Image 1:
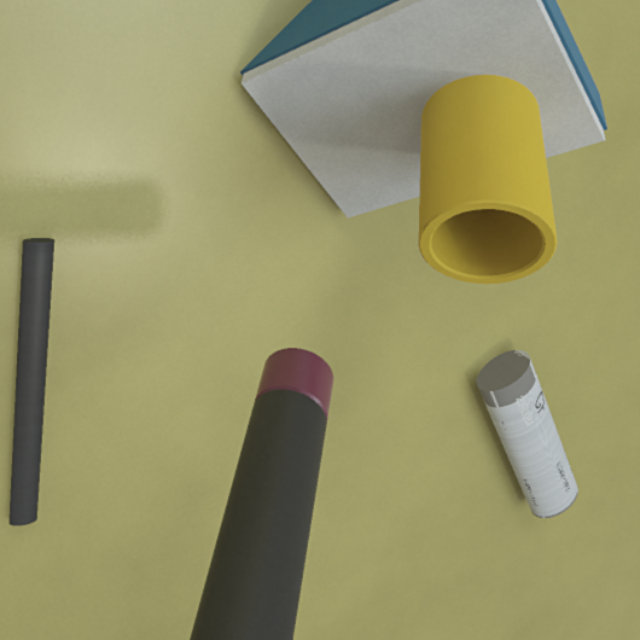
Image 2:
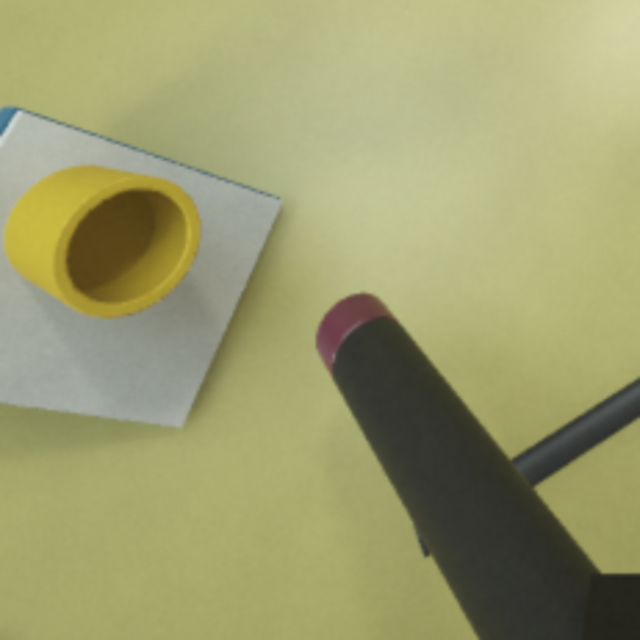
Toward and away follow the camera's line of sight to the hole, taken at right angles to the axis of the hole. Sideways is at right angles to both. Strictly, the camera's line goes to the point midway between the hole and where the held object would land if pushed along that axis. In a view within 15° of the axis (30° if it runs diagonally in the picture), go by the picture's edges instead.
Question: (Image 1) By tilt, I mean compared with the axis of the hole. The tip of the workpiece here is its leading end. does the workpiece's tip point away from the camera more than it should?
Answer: yes
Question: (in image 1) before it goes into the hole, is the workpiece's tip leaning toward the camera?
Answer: no
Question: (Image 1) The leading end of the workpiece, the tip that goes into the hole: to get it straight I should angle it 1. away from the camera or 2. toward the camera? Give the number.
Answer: 2
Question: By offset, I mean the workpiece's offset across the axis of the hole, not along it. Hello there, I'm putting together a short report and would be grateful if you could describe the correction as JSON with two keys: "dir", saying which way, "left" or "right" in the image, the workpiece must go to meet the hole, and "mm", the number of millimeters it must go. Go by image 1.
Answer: {"dir": "right", "mm": 35.8}
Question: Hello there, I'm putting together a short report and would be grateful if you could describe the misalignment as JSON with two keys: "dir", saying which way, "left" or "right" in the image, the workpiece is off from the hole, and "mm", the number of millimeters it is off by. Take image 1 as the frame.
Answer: {"dir": "left", "mm": 35.8}
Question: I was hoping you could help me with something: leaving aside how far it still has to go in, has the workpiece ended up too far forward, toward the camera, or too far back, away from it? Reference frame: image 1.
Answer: back
